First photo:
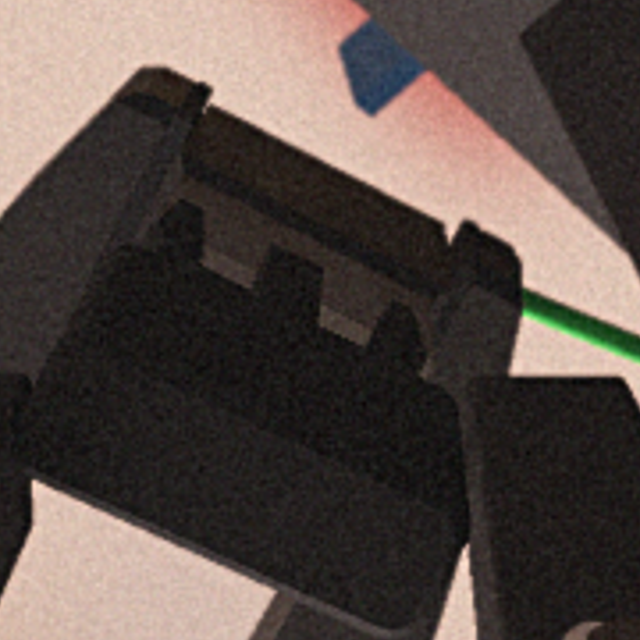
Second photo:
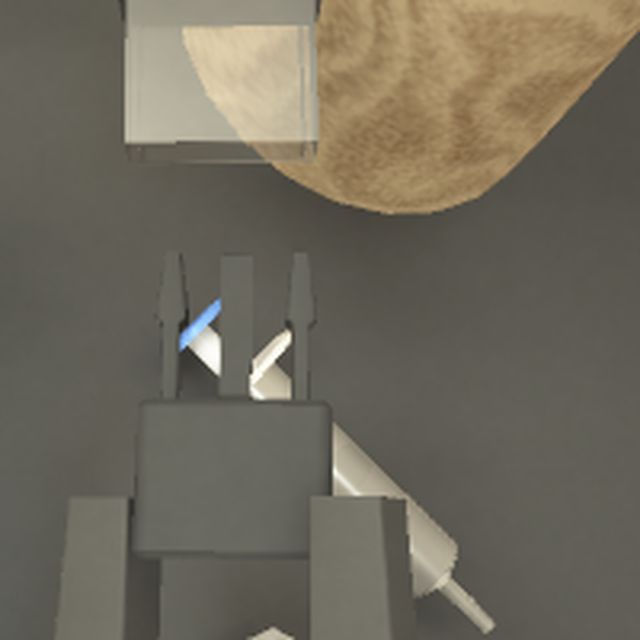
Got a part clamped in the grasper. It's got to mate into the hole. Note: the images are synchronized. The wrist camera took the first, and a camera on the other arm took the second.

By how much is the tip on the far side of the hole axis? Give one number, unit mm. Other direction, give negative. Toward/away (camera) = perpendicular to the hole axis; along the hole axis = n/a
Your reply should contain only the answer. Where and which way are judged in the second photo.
8.1
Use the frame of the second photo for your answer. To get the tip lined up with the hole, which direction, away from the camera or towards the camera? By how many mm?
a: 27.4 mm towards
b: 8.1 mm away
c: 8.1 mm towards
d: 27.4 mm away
c
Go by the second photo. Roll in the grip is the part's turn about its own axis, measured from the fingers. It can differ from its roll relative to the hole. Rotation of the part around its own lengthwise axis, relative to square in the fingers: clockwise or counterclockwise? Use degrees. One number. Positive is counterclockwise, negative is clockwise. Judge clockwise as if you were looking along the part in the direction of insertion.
-25.6
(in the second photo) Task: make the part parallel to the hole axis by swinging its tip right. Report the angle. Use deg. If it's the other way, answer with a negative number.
-1.5
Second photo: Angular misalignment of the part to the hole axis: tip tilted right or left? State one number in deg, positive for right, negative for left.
1.5
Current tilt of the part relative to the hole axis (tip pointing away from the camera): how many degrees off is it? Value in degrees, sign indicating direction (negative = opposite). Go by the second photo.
1.5
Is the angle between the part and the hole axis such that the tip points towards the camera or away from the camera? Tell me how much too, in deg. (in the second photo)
away, 1.5 degrees
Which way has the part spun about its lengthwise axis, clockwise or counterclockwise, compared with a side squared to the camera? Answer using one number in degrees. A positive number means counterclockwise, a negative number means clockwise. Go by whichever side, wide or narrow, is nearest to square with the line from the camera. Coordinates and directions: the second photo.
0.9
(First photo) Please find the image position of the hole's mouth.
(267, 347)
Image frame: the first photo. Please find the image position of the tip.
(278, 292)
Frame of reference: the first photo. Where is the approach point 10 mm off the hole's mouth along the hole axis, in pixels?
(258, 381)
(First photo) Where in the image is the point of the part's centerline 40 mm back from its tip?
(243, 481)
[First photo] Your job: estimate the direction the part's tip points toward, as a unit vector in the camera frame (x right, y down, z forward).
[-0.05, -0.13, 0.99]
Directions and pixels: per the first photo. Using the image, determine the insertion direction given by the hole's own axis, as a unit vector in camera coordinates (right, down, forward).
[-0.04, -0.10, 0.99]
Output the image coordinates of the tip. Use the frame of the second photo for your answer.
(237, 258)
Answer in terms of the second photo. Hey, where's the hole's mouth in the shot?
(221, 152)
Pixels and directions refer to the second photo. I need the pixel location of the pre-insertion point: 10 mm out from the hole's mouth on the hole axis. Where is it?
(222, 221)
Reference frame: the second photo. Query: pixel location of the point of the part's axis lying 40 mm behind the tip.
(233, 546)
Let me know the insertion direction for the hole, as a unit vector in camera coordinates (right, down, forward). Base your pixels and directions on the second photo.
[-0.01, -0.96, 0.28]
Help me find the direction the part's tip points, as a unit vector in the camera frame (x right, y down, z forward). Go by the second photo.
[0.01, -0.95, 0.31]
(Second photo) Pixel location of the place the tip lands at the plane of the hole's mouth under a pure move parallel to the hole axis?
(236, 168)
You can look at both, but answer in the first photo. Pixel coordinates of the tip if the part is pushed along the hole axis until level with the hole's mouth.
(288, 254)
